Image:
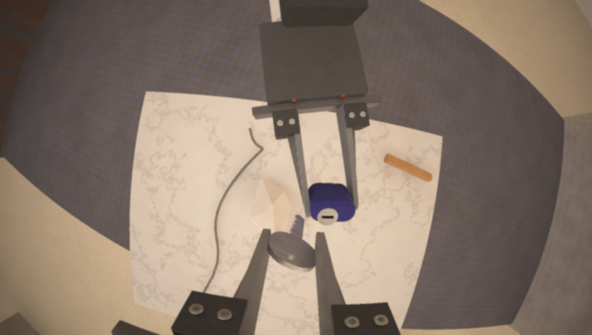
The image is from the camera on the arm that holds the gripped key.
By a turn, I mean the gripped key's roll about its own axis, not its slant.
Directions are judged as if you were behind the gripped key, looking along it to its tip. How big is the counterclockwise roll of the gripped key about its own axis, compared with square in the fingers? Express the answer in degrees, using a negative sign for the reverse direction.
-23
